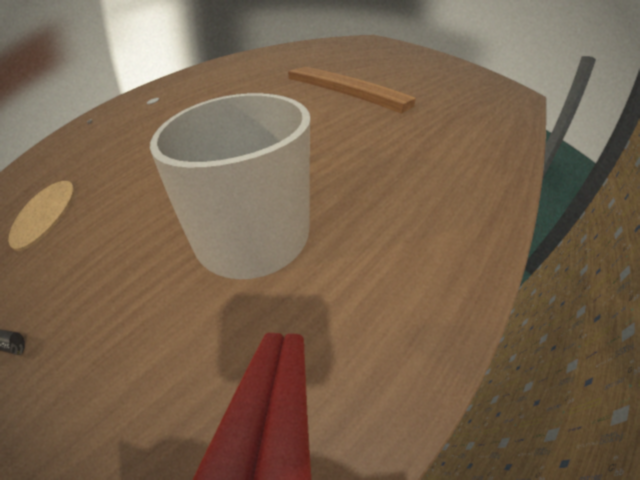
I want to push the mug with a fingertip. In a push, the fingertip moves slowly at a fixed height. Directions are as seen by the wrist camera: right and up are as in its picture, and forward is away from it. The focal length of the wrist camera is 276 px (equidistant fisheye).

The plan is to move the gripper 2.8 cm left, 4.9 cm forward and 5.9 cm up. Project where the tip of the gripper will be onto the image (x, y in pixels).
(243, 197)

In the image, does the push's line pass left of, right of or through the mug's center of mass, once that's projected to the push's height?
Through it

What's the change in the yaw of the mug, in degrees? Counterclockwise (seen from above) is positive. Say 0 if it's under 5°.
0

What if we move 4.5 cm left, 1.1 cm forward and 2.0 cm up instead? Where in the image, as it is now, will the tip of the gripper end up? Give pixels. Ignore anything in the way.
(182, 279)

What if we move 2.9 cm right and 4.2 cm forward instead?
(352, 311)

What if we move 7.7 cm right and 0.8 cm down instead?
(476, 348)

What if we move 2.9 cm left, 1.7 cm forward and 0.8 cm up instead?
(221, 306)

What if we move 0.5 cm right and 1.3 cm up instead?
(297, 307)

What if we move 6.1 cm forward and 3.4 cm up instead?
(297, 243)
